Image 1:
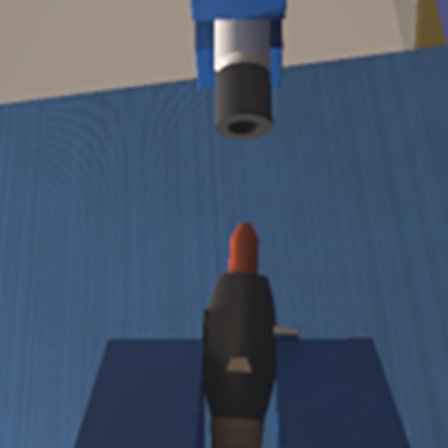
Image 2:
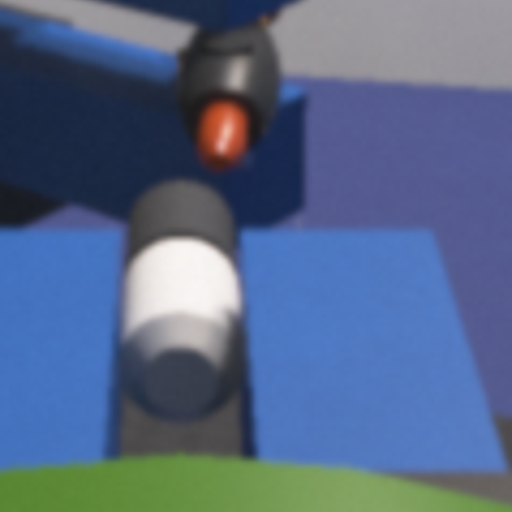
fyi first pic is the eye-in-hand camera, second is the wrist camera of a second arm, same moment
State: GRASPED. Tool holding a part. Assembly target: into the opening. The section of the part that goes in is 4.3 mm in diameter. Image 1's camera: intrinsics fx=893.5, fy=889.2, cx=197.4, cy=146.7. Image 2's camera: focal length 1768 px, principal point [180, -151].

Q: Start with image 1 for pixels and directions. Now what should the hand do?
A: Tilt the part's tail end 3° right and 4° closer to the camera, pivoting on its tip. Shift the part 3.6 mm closer to the camera. Then guide it straight in.
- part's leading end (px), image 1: [245, 224]
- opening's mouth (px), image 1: [244, 127]
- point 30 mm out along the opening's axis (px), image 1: [247, 318]
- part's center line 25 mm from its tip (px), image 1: [238, 393]
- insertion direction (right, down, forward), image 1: [0.01, -0.91, 0.42]
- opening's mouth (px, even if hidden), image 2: [180, 230]
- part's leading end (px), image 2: [219, 161]
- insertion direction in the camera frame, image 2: [0.00, 0.23, -0.97]
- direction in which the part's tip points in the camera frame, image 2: [-0.07, 0.28, -0.96]
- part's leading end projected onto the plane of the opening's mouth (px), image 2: [223, 231]
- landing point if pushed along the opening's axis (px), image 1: [244, 137]

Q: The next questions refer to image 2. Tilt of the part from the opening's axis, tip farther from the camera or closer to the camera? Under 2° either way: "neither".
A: farther

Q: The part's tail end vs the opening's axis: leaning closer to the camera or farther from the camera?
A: closer

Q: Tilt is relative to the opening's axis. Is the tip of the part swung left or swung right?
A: It's swung left.

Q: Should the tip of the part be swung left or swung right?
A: It should be swung right.
